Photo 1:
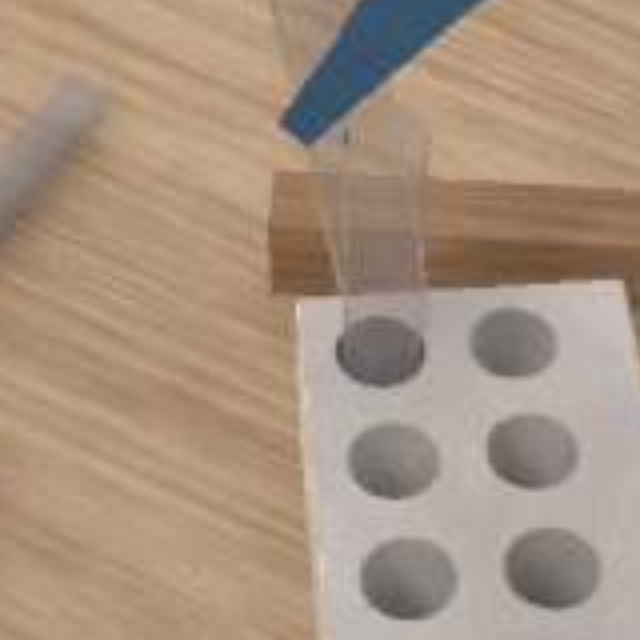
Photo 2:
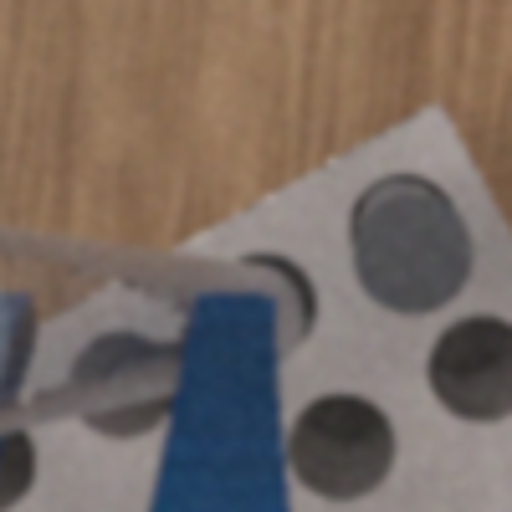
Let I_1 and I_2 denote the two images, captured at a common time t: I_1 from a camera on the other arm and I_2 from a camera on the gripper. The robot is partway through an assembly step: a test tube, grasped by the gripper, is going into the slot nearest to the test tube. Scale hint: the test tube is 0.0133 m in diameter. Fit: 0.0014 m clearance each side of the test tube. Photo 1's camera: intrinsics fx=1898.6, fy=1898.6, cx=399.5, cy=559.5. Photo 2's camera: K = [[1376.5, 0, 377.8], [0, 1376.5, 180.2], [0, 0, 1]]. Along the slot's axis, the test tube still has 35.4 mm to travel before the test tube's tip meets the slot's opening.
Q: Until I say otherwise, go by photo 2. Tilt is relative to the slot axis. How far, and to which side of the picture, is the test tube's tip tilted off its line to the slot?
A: 6.6° to the right
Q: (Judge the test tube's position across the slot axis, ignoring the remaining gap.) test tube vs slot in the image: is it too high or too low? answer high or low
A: high
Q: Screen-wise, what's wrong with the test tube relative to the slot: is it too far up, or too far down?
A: It's too far up on the screen.
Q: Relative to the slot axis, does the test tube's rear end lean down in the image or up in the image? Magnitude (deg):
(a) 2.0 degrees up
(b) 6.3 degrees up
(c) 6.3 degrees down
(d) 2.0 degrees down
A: b
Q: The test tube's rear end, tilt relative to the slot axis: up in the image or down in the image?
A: up
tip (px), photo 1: x=389, y=315
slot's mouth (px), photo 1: x=393, y=460
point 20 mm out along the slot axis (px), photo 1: x=397, y=388
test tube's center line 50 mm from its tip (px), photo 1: x=342, y=90
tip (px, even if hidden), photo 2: x=251, y=319
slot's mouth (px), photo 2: x=263, y=306
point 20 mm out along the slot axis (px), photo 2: x=250, y=323
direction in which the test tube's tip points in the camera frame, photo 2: [0.11, 0.09, 0.99]
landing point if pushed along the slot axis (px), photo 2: x=273, y=290
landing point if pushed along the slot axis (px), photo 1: x=384, y=449
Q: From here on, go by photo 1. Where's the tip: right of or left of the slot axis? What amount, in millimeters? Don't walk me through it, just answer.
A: left, 1.7 mm
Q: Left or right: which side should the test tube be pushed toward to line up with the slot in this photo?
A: right
